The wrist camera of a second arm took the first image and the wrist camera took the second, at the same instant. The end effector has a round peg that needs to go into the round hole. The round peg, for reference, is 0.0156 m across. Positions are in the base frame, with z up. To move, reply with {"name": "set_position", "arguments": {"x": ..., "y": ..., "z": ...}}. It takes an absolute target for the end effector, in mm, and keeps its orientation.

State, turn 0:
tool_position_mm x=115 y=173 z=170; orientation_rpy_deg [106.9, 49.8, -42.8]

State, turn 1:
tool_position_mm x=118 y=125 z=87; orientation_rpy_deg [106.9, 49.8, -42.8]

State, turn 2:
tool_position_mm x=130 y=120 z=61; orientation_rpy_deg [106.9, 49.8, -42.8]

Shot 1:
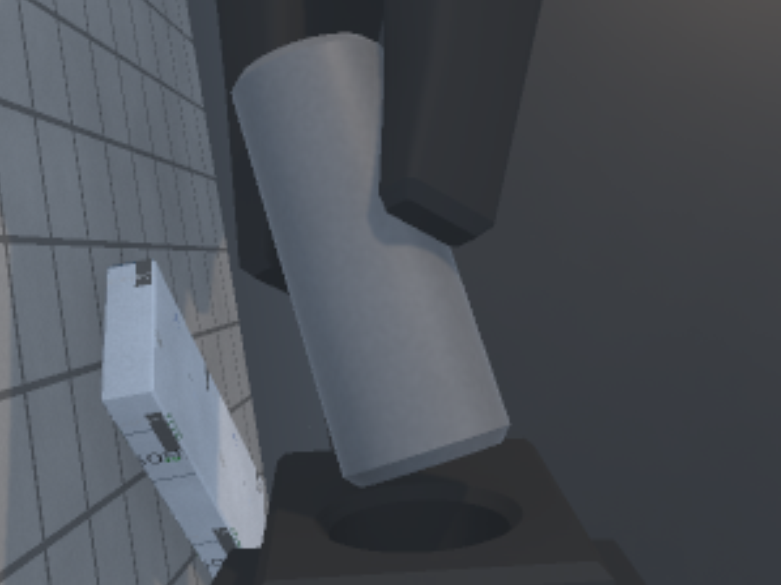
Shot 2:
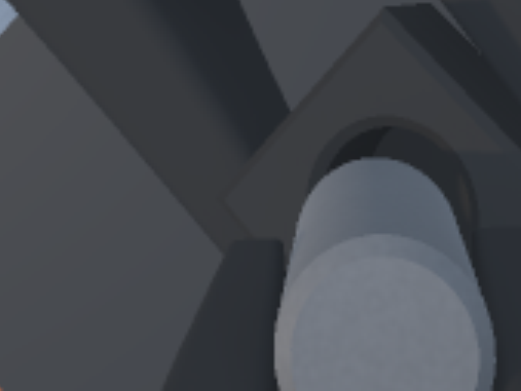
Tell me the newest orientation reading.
[106.9, 49.8, -42.8]
